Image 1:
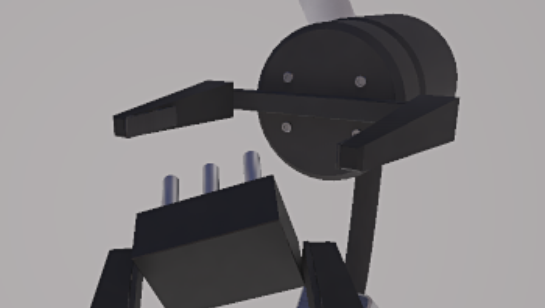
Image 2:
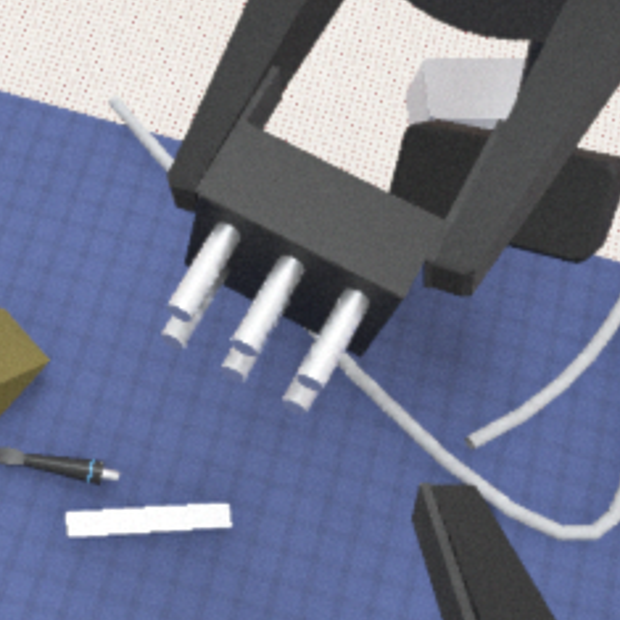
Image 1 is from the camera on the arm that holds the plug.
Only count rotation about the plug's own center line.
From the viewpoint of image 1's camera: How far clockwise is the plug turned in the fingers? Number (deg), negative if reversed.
-18
